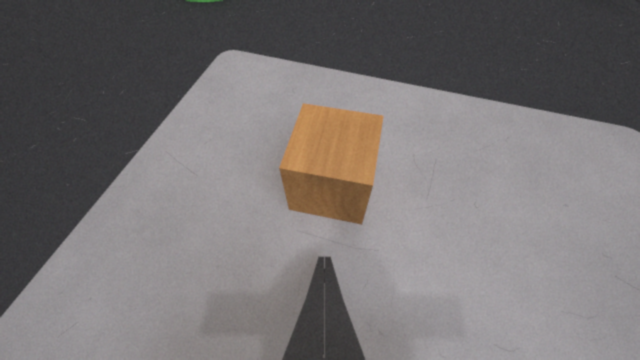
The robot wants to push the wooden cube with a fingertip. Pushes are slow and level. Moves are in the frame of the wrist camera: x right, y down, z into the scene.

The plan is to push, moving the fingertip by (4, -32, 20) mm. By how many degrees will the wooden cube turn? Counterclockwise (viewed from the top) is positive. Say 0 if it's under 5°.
0
